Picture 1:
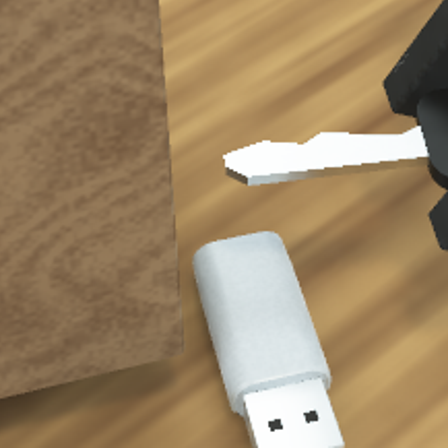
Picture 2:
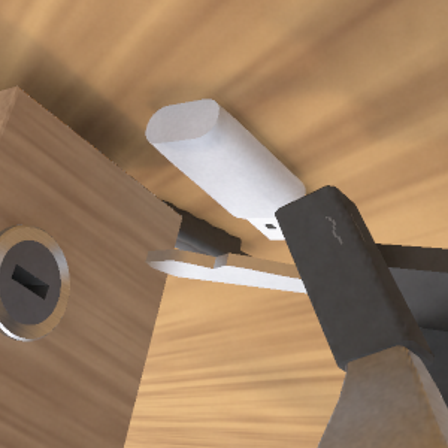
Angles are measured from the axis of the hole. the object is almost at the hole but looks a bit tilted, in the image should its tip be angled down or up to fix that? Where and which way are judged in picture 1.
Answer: its tip should be angled down.

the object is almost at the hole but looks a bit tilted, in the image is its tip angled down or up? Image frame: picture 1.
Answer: its tip is angled up.

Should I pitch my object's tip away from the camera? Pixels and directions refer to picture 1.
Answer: No.

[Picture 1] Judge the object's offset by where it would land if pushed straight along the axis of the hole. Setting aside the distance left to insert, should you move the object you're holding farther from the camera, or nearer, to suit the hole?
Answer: Farther

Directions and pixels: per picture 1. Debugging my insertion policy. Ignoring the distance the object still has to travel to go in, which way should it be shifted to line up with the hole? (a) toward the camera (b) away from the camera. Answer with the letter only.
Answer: b

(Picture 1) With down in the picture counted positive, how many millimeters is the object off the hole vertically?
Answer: 18 mm

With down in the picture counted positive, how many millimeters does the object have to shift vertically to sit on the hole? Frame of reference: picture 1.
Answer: -18 mm
